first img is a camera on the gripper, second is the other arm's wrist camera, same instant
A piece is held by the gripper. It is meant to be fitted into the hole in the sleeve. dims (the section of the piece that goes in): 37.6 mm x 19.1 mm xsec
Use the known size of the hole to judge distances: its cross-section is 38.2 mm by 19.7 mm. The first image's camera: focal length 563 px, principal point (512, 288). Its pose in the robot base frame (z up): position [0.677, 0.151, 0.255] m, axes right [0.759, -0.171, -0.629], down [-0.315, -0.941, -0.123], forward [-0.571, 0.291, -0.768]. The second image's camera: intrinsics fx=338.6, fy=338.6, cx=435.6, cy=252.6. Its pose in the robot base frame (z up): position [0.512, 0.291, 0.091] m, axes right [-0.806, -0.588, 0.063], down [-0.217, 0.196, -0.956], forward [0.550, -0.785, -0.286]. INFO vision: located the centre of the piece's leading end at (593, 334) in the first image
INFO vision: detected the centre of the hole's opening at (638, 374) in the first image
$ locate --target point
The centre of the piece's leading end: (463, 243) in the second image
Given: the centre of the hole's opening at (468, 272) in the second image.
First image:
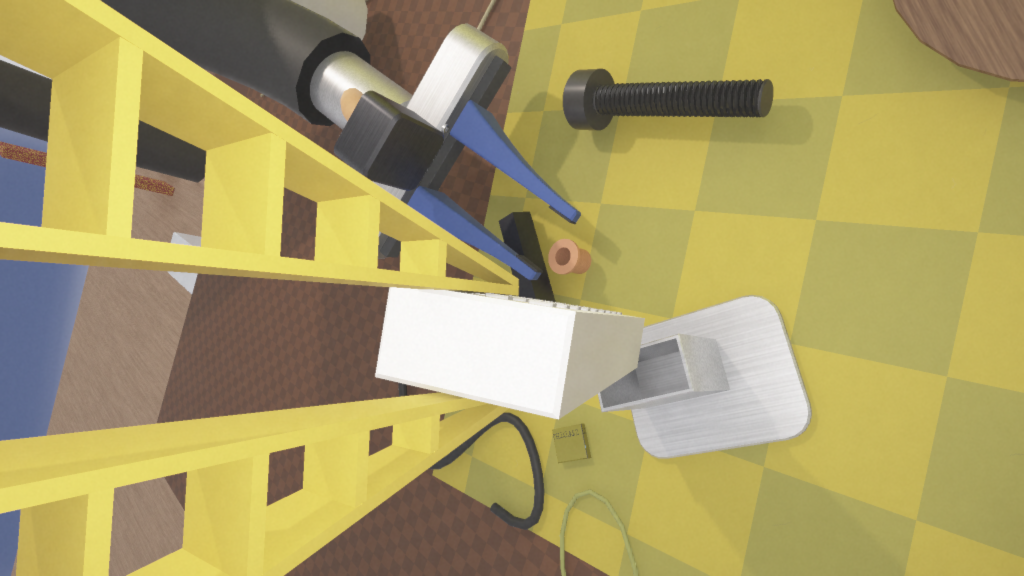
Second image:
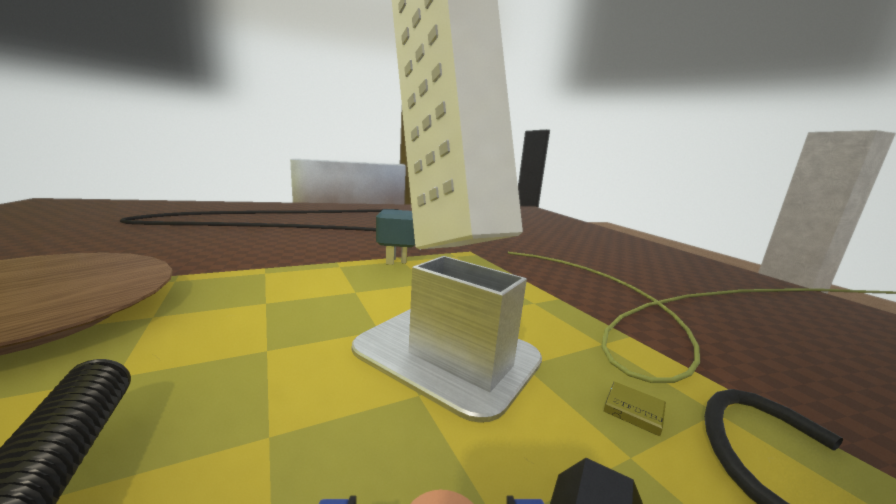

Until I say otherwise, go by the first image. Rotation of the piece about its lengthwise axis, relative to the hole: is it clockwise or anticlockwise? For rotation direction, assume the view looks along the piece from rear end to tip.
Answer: clockwise
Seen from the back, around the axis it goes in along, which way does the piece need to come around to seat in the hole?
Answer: Counterclockwise
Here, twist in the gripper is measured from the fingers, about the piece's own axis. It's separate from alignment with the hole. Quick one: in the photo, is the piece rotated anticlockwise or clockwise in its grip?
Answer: It's rotated clockwise in its grip.
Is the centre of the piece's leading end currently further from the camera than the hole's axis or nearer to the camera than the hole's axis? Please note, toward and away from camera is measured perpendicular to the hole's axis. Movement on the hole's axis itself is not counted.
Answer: further
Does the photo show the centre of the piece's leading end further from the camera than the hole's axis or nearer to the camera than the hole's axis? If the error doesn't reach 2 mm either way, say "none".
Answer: further
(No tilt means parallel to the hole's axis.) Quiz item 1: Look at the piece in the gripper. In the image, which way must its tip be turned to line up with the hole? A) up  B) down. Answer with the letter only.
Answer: B
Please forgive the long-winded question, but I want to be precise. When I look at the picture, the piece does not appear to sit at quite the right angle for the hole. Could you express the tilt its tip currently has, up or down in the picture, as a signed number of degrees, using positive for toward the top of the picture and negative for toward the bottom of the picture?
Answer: +3°
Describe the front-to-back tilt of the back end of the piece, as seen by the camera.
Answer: Leaning toward the camera
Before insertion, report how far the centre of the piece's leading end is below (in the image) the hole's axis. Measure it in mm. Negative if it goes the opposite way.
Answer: -14.6
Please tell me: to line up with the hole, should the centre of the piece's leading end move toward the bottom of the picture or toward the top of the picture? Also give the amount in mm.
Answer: down, 14.6 mm
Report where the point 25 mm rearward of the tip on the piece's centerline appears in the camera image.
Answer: (580, 335)
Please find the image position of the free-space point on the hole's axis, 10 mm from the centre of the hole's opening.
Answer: (626, 374)
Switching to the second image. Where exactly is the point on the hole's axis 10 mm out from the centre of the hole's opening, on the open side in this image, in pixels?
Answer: (470, 248)
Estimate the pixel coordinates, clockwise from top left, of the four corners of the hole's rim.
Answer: (417, 266), (444, 256), (522, 278), (500, 292)
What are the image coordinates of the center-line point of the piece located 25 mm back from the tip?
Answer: (456, 171)
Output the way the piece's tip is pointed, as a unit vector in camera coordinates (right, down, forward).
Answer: [0.10, 0.99, -0.03]
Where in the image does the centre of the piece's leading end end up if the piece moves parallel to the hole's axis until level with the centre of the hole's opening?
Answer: (459, 288)
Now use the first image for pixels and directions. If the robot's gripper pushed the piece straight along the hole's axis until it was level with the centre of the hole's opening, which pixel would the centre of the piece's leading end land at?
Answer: (614, 336)
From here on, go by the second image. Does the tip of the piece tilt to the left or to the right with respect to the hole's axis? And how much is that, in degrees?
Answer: right, 11°
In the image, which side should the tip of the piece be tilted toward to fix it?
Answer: Left
